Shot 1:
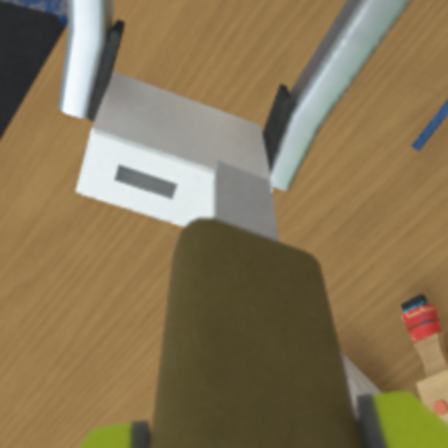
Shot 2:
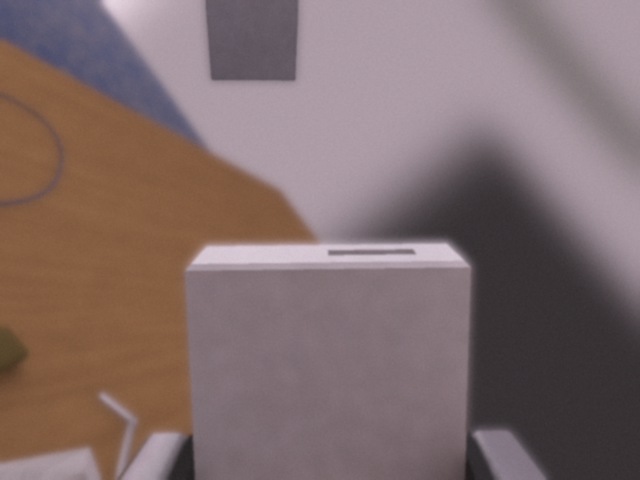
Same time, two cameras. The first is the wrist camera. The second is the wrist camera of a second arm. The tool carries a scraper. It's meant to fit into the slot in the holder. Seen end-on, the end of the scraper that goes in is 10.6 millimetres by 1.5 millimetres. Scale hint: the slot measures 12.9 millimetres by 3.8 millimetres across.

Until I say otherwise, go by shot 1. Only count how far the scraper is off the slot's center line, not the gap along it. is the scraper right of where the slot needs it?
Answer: yes
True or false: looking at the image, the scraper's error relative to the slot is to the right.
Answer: True
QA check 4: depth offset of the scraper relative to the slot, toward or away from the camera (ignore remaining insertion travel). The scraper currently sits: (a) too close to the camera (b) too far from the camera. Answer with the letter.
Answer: a
